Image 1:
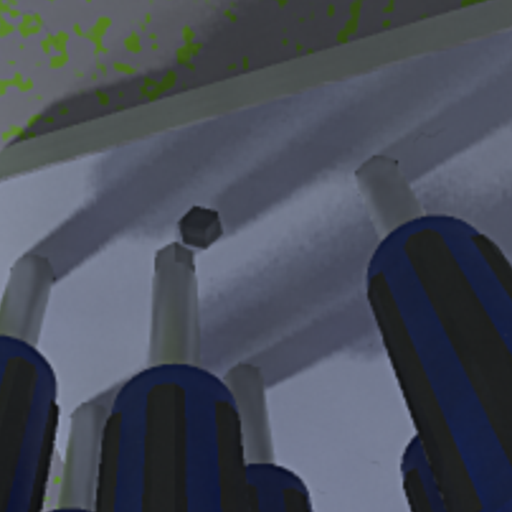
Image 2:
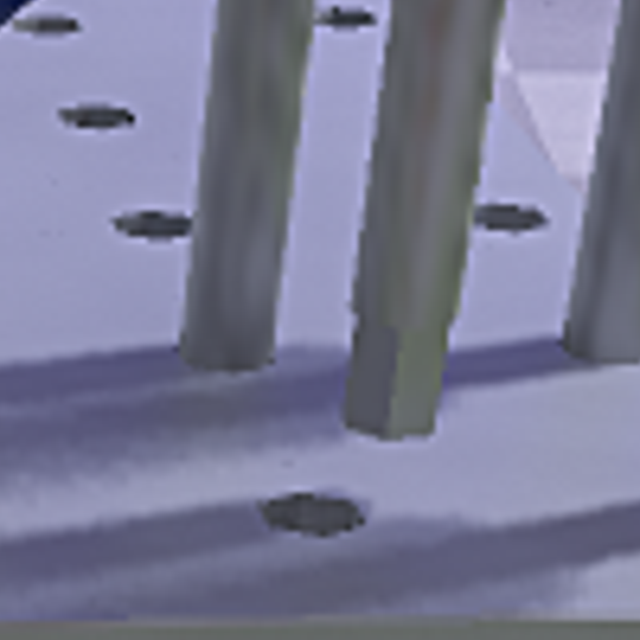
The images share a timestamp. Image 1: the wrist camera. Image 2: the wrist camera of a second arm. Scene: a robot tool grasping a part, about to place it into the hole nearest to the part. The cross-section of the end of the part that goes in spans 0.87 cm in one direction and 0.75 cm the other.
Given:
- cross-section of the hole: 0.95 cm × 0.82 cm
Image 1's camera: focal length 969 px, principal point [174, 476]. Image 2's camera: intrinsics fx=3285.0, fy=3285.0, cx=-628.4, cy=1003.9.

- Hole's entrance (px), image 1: [200, 227]
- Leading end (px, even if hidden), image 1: [174, 261]
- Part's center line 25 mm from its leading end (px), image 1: [174, 321]
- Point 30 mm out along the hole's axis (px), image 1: [203, 291]
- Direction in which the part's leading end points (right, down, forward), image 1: [0.00, -0.60, 0.80]
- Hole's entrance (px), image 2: [311, 514]
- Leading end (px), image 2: [387, 426]
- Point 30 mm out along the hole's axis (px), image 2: [358, 167]
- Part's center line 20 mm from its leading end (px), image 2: [421, 192]
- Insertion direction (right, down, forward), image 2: [0.03, 0.84, 0.54]
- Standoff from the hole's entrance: 7 mm
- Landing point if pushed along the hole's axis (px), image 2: [376, 500]
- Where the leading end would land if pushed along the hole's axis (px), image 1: [174, 247]
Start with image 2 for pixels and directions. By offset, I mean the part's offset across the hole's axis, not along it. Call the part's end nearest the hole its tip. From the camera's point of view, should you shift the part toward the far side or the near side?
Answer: The near side
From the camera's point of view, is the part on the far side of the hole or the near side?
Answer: The far side
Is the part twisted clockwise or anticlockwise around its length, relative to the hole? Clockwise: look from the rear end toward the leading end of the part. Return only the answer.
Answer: Clockwise
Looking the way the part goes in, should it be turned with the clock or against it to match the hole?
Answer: Against it
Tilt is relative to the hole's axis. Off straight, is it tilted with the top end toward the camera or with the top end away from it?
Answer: Top away
